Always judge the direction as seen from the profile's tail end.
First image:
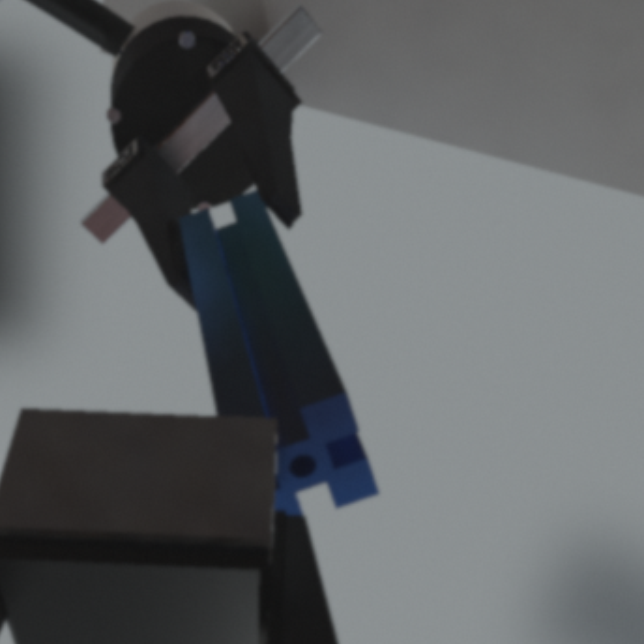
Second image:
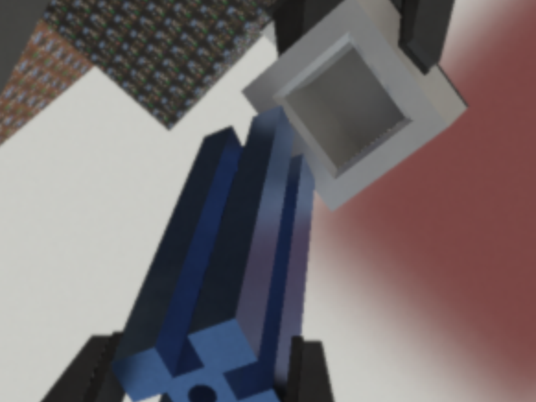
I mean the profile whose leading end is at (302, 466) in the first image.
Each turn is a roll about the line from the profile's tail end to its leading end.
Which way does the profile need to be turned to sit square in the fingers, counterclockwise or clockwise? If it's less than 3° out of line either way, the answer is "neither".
clockwise
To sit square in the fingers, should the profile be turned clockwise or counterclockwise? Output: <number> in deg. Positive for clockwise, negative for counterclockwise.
+24
